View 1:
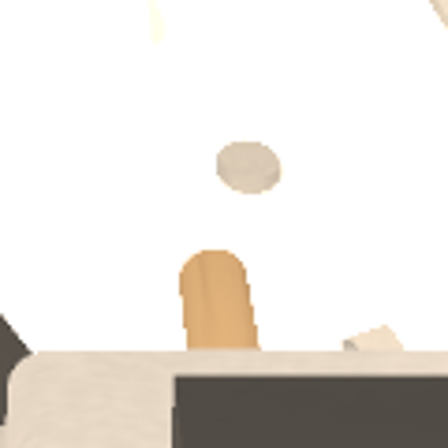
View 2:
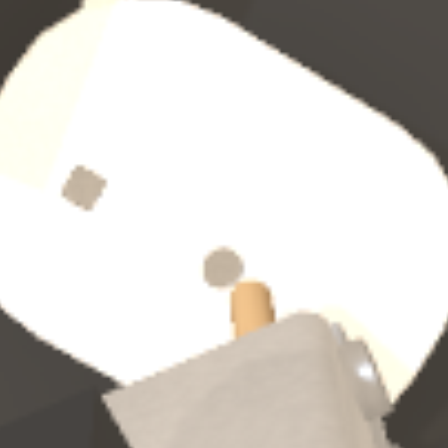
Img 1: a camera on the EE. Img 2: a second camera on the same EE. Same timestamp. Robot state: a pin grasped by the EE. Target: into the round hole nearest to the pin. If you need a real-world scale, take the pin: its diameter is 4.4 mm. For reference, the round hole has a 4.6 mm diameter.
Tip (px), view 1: (213, 279)
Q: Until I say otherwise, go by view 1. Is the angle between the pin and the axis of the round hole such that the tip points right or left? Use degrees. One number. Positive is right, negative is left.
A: -9
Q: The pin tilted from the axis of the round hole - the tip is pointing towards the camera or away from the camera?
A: Away
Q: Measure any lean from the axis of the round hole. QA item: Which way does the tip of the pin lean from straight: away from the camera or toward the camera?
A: The tip leans 14° away from the camera.
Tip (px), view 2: (250, 298)
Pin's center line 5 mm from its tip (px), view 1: (218, 316)
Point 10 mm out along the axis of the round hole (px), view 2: (236, 285)
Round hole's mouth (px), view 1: (247, 168)
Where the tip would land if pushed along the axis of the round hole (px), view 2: (232, 275)
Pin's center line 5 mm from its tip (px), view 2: (253, 322)
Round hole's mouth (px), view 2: (223, 269)
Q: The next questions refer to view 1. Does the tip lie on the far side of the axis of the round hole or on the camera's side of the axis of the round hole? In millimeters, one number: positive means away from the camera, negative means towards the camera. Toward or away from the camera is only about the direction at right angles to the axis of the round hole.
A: -1.1
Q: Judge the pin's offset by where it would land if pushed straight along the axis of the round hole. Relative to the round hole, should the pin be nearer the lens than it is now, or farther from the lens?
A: Farther
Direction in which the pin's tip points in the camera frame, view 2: [0.00, -0.44, 0.90]
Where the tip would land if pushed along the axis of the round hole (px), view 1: (239, 153)
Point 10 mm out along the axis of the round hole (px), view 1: (228, 260)
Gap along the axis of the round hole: 13.5 mm
